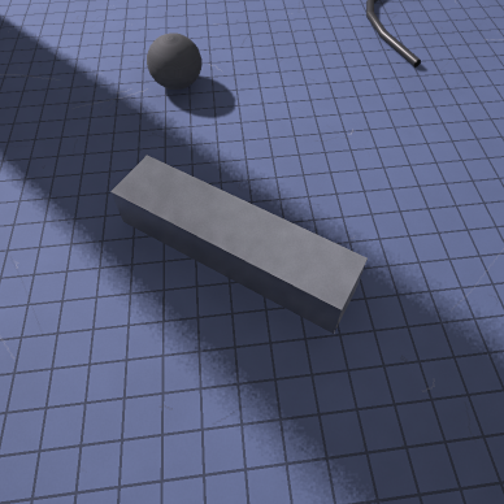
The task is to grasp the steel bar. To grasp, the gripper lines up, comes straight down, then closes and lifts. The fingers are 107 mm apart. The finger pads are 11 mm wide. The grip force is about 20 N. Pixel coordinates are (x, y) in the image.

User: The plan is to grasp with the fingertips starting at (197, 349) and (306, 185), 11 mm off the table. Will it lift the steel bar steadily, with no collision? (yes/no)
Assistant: yes
